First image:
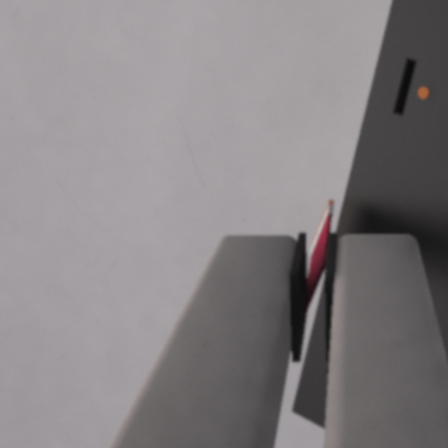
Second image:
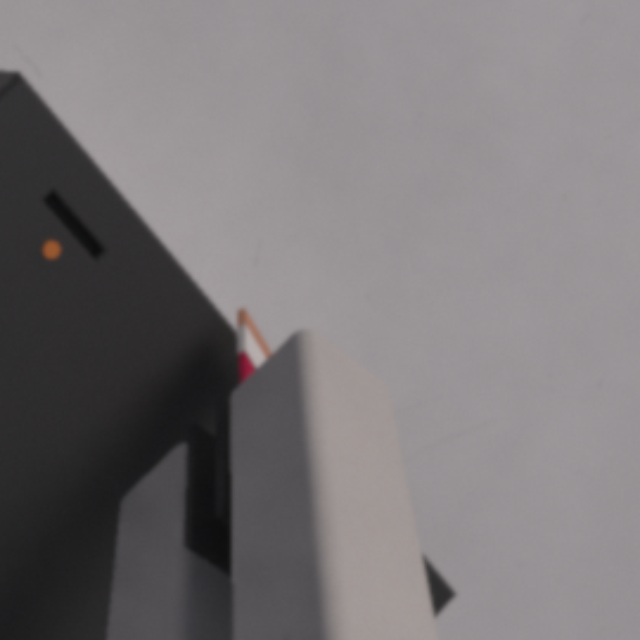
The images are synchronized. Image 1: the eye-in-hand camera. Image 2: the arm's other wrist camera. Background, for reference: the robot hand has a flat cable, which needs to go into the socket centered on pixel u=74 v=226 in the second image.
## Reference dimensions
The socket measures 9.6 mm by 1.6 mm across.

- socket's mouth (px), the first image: [336, 352]
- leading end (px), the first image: [323, 221]
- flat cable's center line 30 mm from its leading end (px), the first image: [316, 274]
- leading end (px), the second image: [257, 336]
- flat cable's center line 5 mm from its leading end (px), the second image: [258, 357]
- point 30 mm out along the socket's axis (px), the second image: [170, 264]
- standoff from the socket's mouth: 4 mm
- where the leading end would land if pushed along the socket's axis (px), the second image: [244, 330]
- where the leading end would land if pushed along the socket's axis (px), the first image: [333, 219]

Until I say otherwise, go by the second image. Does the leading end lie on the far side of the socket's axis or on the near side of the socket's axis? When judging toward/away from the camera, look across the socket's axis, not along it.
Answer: far side

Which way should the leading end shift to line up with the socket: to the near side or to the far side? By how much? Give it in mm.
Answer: near side, 26 mm

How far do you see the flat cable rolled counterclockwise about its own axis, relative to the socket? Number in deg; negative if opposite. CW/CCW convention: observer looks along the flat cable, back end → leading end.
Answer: -8

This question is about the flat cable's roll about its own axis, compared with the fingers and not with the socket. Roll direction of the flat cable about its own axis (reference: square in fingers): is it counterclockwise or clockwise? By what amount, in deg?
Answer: clockwise, 22°

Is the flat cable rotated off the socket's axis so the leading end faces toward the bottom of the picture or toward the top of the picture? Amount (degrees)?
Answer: up, 27°

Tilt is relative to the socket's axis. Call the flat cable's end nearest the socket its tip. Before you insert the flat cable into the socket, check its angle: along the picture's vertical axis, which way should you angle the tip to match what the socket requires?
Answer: Down

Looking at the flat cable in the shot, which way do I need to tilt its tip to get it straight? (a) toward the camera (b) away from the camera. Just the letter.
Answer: a

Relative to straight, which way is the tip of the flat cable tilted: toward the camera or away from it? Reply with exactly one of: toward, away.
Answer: away

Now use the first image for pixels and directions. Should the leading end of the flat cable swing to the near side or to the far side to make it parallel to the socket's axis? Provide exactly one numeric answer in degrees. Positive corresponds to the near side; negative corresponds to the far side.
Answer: 24

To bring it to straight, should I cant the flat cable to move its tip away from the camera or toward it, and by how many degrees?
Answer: Tip toward the camera, 24°
